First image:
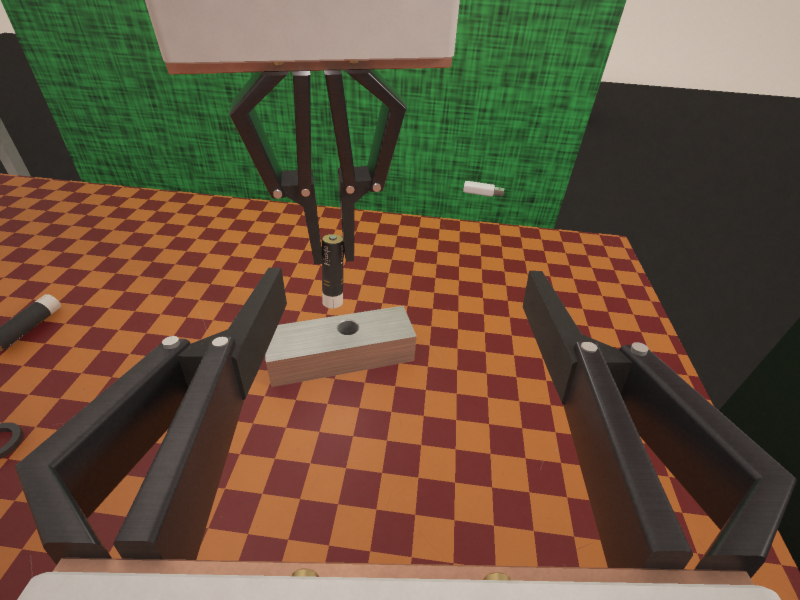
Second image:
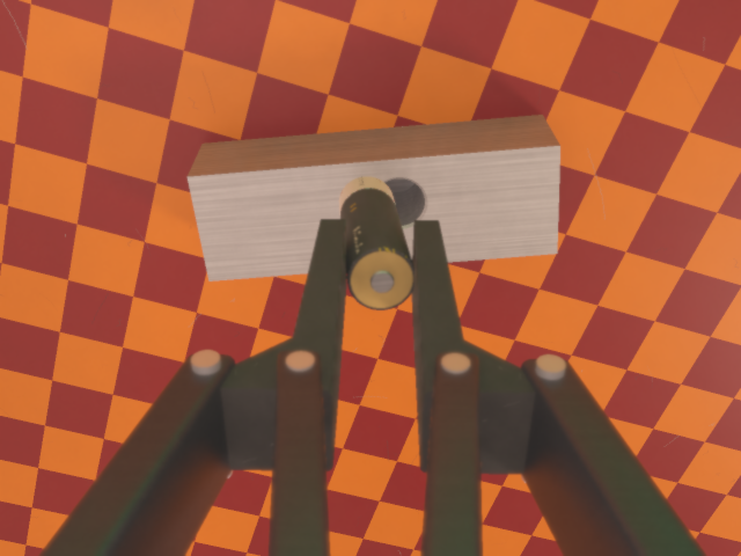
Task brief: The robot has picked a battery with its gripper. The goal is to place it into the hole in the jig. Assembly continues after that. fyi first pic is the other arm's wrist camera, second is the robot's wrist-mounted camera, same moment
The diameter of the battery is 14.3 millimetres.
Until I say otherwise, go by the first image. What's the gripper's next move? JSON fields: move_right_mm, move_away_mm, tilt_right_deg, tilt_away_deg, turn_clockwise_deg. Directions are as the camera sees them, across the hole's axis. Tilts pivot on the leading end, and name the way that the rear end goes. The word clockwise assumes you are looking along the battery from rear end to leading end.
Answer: {"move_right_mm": 9.9, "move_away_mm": -7.8, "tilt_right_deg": -3, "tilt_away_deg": -6, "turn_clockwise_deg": 0}
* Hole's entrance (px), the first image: (348, 327)
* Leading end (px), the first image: (332, 302)
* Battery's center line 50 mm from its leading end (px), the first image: (332, 238)
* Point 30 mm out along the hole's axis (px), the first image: (346, 295)
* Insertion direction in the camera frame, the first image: [-0.05, 0.76, 0.65]
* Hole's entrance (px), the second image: (399, 203)
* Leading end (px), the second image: (366, 202)
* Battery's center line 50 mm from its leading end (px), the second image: (381, 280)
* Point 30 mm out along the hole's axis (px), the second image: (403, 253)
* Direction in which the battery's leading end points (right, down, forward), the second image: [-0.07, -0.41, 0.91]
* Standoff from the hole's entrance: 17.0 mm
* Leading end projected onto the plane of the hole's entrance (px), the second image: (365, 176)
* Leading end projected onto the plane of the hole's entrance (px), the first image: (333, 320)
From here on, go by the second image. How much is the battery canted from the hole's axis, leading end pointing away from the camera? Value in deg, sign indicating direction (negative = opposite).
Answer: 6
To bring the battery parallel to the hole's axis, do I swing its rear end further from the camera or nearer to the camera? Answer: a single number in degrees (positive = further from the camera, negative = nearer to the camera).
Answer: 6
